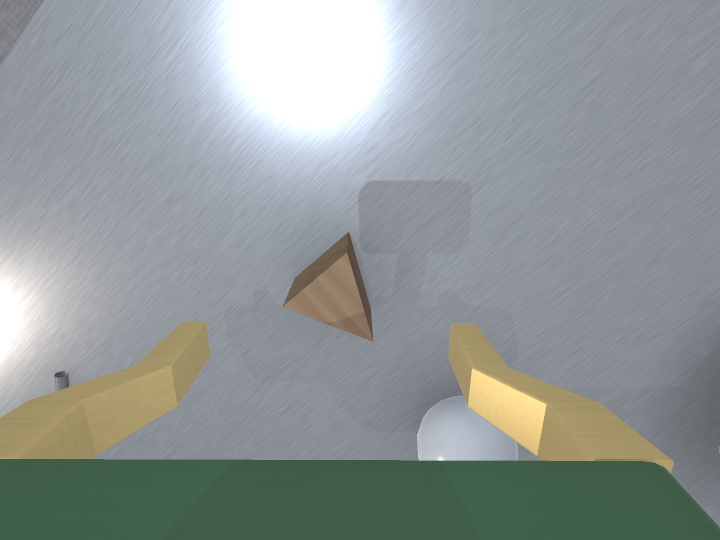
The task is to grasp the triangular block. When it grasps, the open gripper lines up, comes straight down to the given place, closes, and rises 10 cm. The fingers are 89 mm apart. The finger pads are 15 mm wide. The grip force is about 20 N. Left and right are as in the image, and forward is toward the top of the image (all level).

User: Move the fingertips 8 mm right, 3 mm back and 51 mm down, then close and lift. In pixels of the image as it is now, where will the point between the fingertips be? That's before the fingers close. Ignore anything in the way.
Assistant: [352, 296]

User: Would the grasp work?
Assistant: Yes.

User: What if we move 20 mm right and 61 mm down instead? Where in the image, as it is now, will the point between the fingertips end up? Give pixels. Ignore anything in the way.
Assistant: [377, 282]

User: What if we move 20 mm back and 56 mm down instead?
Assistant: [337, 323]

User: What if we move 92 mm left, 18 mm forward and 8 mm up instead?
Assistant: [53, 304]

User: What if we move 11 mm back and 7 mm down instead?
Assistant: [330, 357]

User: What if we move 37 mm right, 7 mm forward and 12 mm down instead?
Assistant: [425, 308]

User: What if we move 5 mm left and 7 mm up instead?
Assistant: [313, 350]

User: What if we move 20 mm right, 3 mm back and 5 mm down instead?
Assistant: [382, 341]

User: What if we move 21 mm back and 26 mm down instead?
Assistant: [334, 354]
